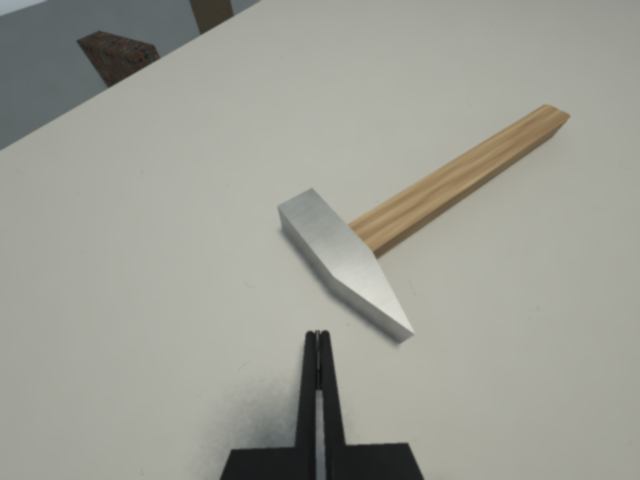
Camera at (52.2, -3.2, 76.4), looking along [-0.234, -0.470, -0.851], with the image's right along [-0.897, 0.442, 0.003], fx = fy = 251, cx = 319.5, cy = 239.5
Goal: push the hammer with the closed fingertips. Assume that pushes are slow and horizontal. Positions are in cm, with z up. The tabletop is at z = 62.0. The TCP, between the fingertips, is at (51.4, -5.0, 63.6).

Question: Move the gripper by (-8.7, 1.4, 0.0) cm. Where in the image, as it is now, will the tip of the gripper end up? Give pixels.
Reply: (476, 294)

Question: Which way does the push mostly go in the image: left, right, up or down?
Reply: right

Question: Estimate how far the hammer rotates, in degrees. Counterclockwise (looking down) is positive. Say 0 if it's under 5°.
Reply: 28
